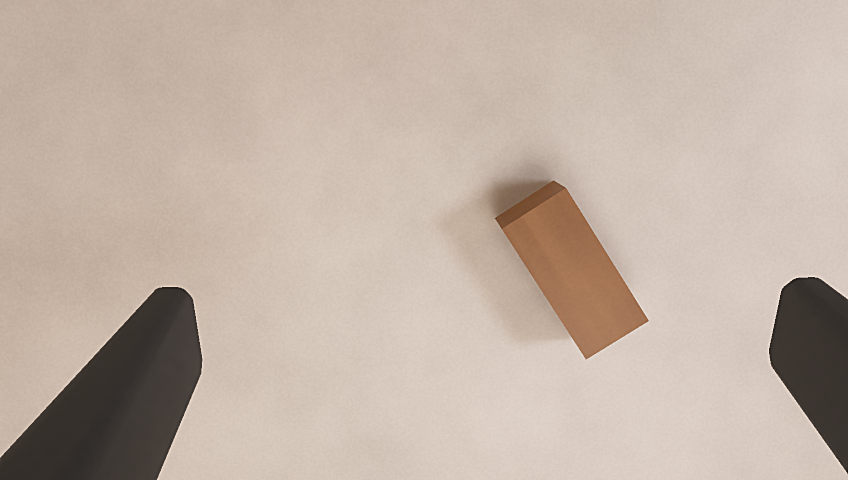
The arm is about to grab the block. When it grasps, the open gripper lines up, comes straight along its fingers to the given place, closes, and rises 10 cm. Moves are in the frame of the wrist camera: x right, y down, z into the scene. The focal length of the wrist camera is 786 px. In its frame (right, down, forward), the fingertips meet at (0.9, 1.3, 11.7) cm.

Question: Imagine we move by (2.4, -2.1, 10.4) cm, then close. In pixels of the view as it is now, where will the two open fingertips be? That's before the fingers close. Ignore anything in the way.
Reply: (390, 212) and (695, 207)

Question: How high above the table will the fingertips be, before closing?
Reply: 0.9 cm

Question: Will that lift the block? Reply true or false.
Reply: true

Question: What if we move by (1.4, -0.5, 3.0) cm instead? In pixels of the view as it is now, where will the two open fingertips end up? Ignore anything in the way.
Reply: (319, 286) and (777, 279)

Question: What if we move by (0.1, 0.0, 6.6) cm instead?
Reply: (281, 297) and (650, 291)
